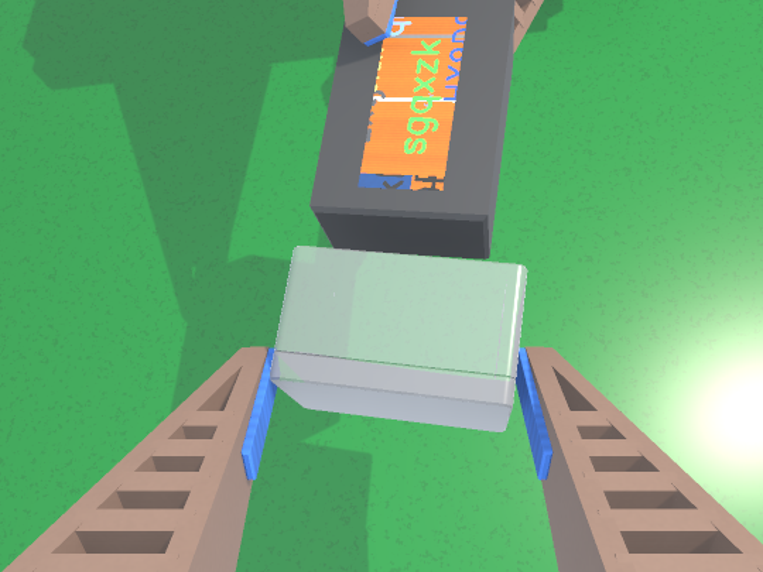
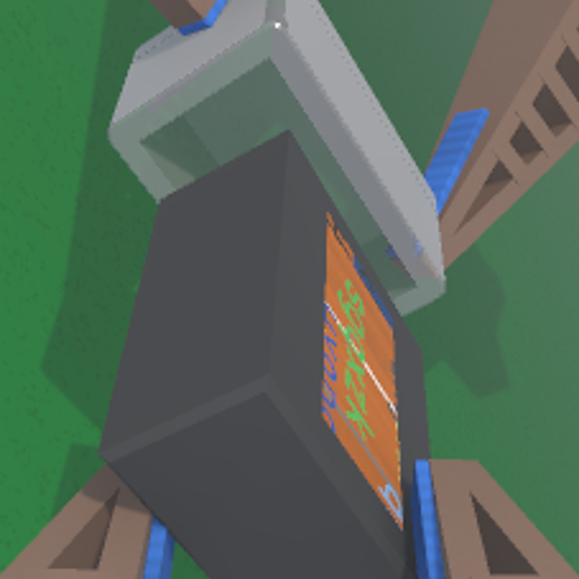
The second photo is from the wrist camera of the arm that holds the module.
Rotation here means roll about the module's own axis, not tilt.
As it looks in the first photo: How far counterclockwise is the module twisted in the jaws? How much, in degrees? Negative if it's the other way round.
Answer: -31
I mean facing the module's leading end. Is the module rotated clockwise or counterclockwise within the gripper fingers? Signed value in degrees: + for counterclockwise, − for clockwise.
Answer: -31
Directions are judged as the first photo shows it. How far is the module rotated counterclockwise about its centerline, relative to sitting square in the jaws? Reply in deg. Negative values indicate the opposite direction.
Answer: -31
